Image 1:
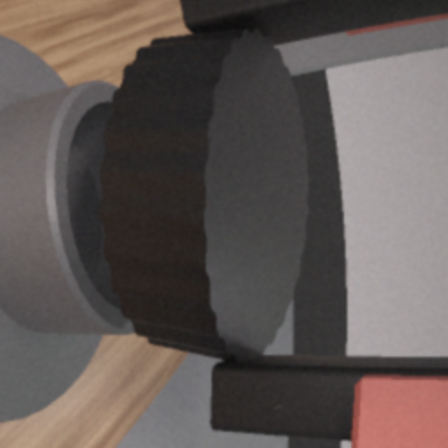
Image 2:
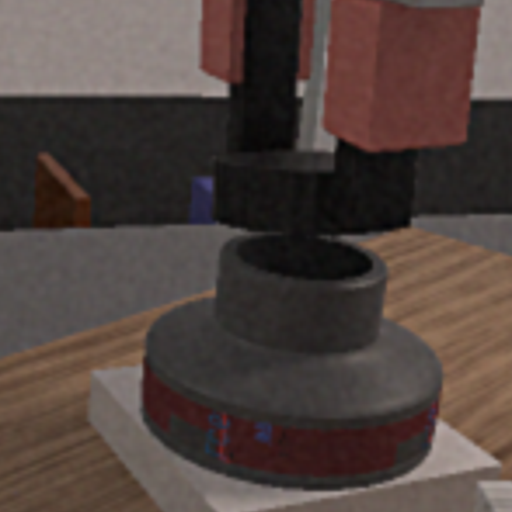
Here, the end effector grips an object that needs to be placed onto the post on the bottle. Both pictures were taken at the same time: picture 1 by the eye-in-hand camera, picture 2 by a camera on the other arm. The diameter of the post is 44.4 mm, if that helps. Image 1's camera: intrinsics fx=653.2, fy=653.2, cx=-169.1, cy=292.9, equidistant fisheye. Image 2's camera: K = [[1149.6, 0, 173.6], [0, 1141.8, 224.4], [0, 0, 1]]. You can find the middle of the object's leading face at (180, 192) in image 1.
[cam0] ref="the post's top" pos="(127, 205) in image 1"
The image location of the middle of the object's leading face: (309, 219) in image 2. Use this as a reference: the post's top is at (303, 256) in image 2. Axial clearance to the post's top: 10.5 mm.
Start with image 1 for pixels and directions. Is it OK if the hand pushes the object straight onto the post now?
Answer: Not yet. Swing the object's tail end 8.9 degrees up in the image, pivoting on its leading end. Shift the object 1.0 mm down in the image and 0.6 mm toward the camera. Then guide it straight on.
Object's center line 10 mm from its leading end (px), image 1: (235, 195)
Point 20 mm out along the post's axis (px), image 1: (232, 192)
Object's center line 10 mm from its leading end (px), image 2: (310, 181)
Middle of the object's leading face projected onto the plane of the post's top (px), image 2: (304, 257)
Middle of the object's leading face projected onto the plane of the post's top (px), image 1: (128, 199)
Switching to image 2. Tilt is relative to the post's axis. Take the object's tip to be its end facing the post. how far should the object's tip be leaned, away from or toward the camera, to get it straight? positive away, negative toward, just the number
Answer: +7.5°
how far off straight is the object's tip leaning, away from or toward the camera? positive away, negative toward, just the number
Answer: -7.5°
